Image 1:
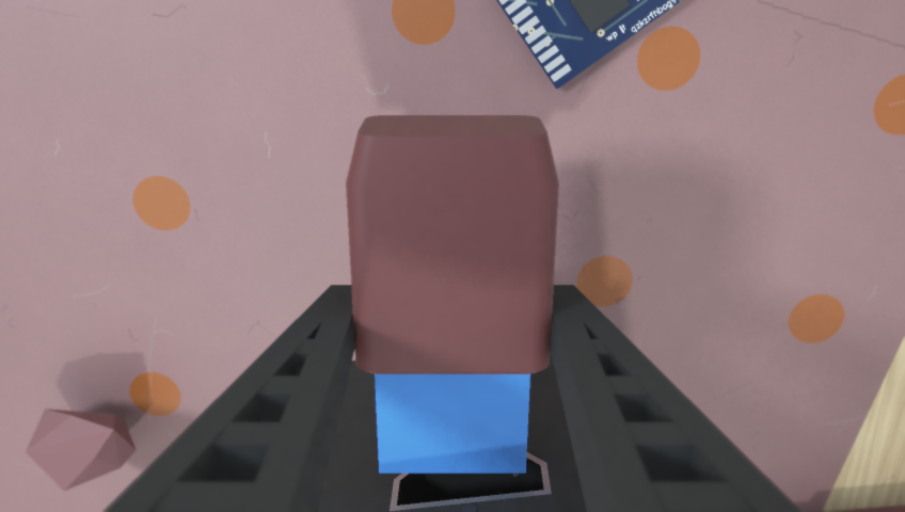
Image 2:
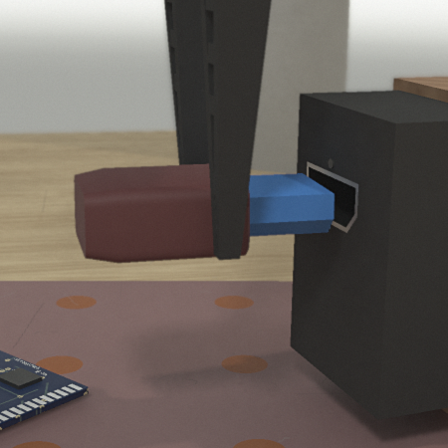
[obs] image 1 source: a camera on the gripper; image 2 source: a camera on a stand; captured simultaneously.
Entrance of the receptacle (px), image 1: [469, 477]
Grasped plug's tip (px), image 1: [452, 455]
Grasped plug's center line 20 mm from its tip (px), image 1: [452, 332]
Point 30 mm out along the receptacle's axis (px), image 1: [437, 293]
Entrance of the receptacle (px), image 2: [330, 198]
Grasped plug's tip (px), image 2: [318, 203]
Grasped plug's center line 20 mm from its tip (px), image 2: [222, 208]
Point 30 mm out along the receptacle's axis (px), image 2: [194, 208]
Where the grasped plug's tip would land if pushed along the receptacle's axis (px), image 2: [334, 202]
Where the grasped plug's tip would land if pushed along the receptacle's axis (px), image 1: [456, 477]

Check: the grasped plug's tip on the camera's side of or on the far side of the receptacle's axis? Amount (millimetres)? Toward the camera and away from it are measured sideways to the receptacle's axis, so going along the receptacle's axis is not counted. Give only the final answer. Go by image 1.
Far side, 0.6 mm

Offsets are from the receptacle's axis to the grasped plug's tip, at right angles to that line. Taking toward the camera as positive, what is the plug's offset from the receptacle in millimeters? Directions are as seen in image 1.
-0.6 mm

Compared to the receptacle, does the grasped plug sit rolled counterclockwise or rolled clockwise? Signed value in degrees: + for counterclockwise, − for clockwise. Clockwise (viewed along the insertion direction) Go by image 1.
1.2

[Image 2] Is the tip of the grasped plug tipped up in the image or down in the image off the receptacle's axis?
Down

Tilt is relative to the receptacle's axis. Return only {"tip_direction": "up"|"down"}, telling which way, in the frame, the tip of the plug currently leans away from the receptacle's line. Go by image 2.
{"tip_direction": "down"}
